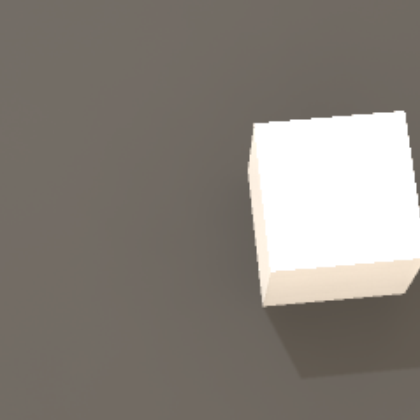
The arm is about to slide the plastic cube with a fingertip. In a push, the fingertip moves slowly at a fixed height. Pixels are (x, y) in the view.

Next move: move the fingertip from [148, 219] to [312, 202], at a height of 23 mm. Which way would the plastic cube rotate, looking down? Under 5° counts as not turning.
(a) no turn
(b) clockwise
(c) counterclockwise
a
